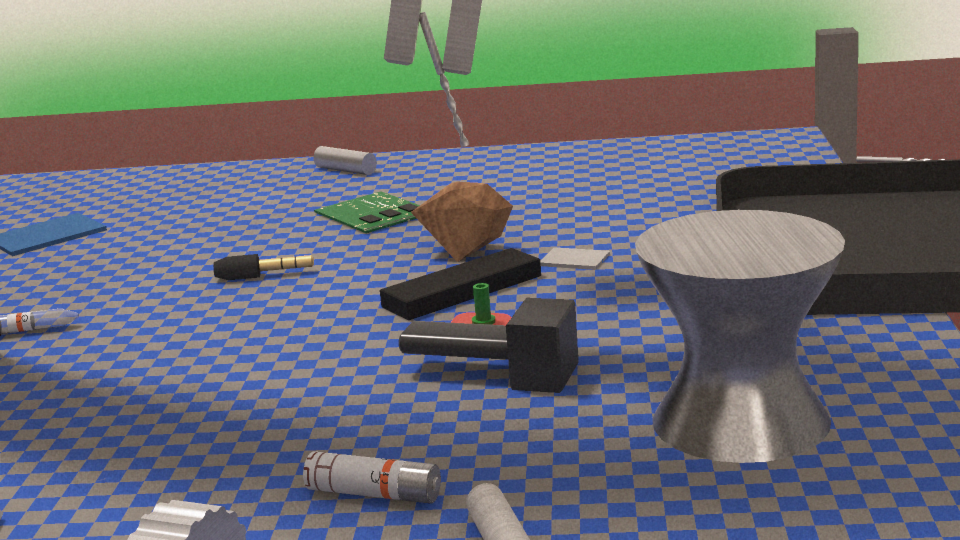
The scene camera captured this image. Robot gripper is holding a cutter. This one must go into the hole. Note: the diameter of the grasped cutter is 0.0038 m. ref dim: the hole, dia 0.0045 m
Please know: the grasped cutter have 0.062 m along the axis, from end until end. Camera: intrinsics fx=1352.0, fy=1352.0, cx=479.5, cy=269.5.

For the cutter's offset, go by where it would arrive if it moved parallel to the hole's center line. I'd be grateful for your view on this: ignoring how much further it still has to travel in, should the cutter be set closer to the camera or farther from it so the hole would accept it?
farther
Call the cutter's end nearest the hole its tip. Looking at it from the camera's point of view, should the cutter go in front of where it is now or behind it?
behind
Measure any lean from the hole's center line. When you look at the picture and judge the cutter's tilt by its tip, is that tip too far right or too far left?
The tip is too far right.
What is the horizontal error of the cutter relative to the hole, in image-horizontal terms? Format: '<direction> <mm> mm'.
left 1.8 mm
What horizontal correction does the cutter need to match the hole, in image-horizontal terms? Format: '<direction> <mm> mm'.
right 1.8 mm
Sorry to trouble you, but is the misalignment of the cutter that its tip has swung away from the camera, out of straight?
No
